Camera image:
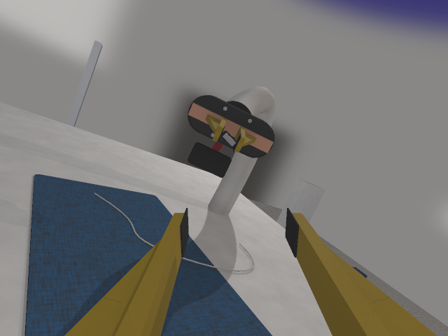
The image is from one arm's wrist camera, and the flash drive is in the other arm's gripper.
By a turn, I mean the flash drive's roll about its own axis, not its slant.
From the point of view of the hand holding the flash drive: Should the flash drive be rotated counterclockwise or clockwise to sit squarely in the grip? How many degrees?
Clockwise, 20 degrees
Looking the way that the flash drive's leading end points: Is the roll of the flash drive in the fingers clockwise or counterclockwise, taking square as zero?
Counterclockwise
